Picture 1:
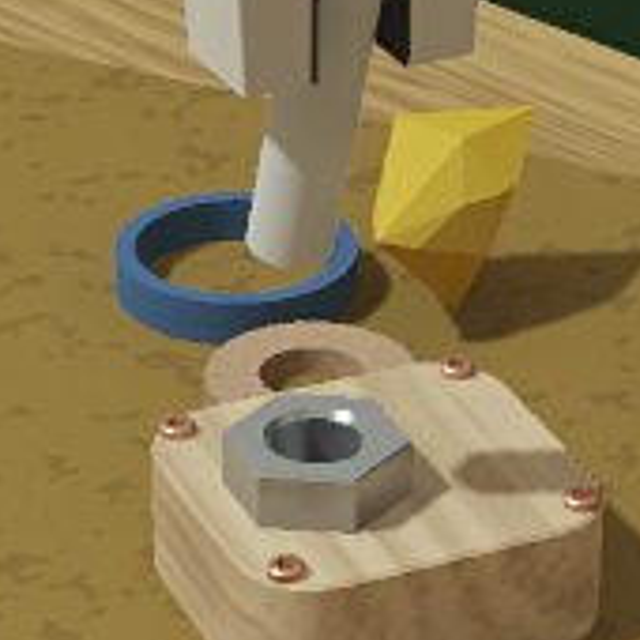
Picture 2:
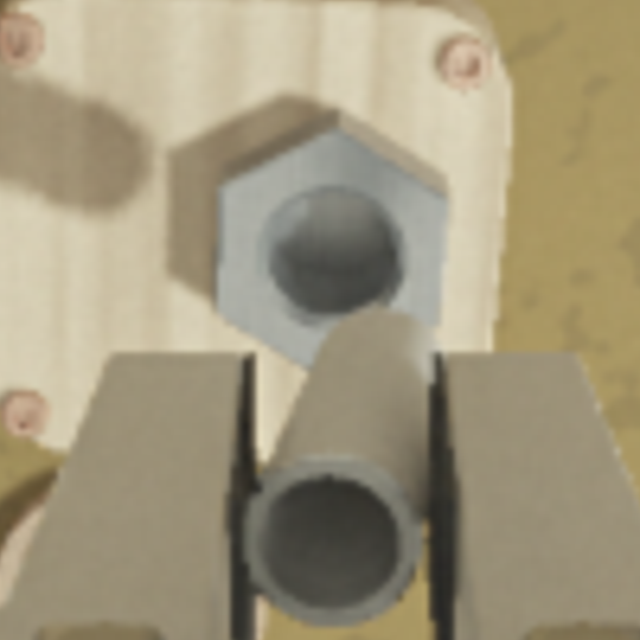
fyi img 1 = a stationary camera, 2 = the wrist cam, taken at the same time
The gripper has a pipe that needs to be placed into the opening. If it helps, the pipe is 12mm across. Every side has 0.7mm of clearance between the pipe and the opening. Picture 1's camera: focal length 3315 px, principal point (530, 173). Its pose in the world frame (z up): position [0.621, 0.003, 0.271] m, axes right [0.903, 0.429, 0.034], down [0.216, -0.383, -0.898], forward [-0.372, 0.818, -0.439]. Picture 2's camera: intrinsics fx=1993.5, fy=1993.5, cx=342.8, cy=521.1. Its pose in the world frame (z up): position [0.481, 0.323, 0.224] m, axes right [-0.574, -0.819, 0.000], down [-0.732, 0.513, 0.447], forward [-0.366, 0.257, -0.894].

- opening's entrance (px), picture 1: (317, 435)
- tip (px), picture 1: (289, 244)
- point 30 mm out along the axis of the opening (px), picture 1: (318, 248)
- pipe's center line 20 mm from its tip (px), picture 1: (312, 122)
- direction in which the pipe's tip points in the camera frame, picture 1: [-0.19, 0.83, 0.52]
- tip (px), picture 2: (381, 375)
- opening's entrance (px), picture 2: (331, 259)
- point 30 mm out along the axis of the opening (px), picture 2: (329, 370)
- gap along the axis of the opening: 32 mm
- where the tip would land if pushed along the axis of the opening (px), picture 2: (375, 257)
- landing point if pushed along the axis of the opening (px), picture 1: (289, 443)
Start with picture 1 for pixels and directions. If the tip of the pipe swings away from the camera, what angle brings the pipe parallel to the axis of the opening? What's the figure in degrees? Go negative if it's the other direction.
-6
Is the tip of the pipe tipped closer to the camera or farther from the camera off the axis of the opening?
farther
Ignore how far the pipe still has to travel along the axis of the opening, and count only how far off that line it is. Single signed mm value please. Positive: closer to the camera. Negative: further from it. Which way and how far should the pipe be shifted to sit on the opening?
-2
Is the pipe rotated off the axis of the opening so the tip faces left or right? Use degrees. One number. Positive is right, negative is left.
-9
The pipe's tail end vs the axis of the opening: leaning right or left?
right
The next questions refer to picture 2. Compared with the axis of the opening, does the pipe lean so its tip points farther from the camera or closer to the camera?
farther
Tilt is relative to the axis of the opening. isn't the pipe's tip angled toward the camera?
no
